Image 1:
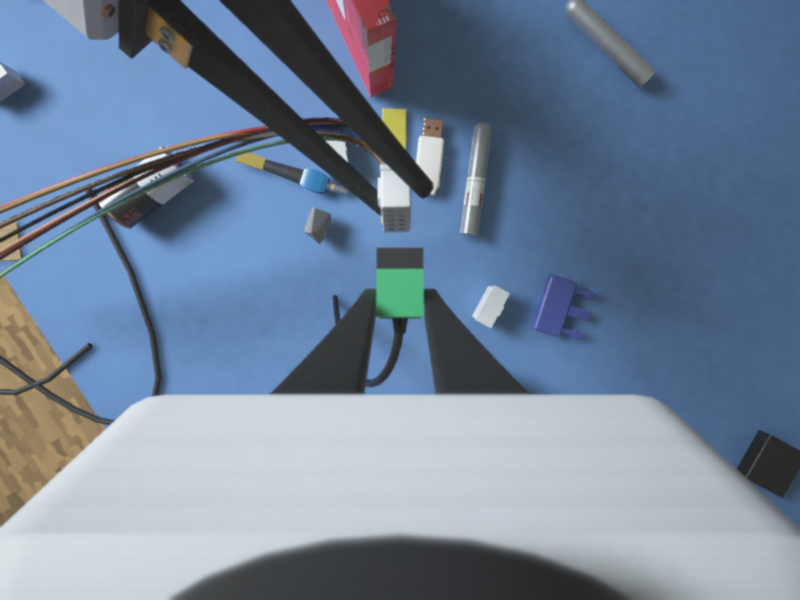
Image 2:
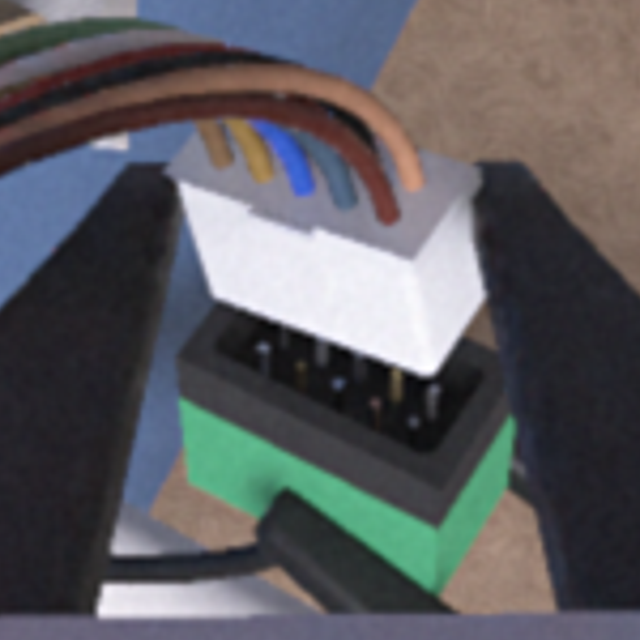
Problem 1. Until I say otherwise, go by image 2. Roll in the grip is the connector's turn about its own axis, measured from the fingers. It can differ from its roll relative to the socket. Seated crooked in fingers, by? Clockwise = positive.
+31°

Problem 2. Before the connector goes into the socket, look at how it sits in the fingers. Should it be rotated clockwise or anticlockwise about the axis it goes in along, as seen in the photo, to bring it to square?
It should be rotated anticlockwise.

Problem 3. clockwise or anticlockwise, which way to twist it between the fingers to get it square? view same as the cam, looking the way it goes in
anticlockwise

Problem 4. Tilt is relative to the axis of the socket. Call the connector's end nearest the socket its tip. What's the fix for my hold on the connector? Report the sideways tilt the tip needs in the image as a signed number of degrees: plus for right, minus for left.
-10°

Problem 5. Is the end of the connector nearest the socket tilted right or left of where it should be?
right

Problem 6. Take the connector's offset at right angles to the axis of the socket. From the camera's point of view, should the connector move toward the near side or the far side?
Toward the far side.

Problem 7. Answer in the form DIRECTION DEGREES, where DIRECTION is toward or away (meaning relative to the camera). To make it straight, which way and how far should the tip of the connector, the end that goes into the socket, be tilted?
away 5
